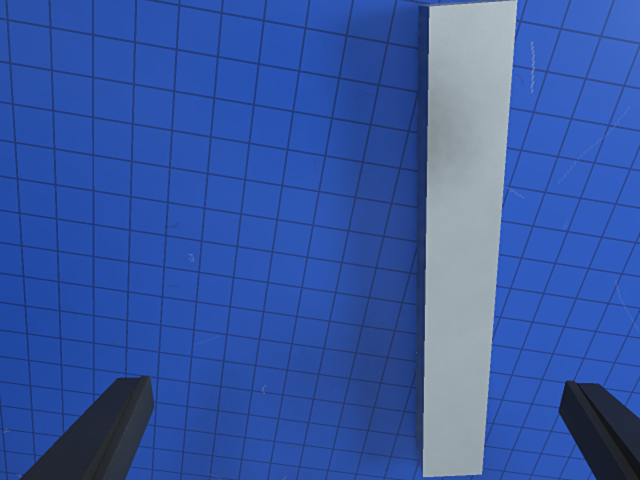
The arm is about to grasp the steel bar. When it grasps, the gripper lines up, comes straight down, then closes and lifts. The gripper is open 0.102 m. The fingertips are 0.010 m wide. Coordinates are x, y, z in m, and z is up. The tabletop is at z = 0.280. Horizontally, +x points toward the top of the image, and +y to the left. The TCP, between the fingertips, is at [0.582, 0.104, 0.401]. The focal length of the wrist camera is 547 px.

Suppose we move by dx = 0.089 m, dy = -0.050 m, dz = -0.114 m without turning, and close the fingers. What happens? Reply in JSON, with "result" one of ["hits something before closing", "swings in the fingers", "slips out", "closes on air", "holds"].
{"result": "swings in the fingers"}
